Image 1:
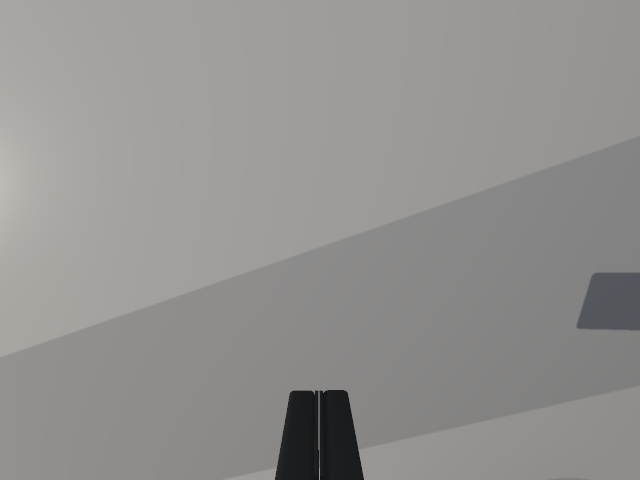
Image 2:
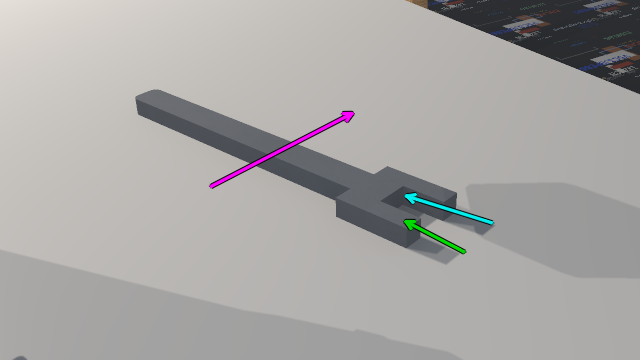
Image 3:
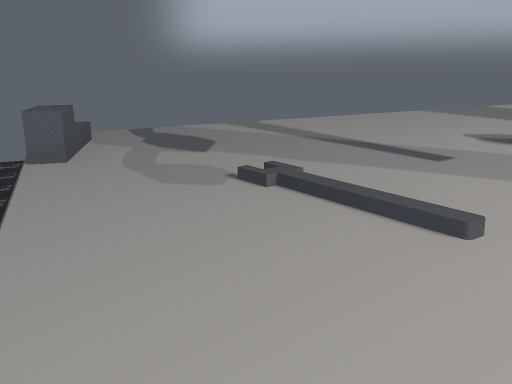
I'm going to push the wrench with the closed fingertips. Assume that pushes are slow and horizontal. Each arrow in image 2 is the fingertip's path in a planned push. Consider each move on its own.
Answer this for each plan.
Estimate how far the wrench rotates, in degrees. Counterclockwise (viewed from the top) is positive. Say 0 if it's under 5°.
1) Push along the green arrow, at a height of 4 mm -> 0
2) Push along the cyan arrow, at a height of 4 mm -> 0
